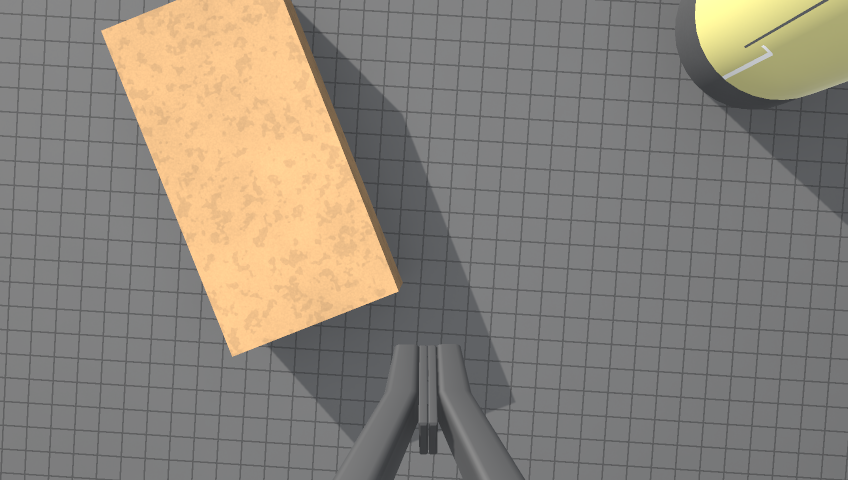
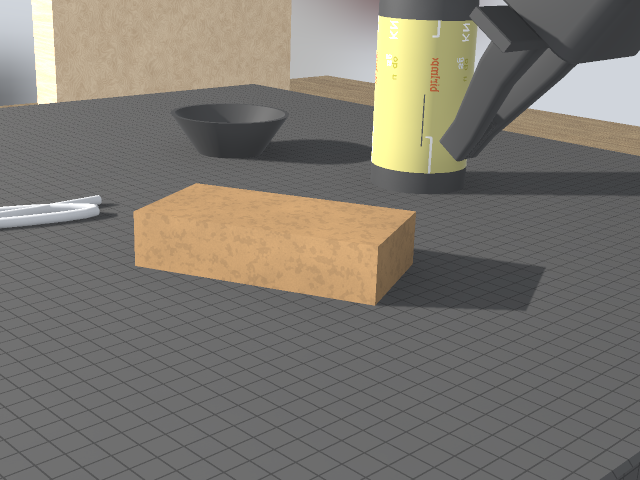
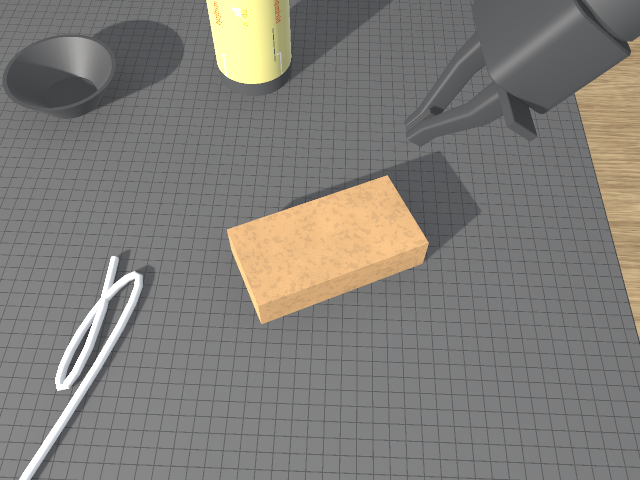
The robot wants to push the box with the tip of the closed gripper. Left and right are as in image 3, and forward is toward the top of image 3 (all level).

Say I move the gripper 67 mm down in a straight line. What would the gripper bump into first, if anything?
The table
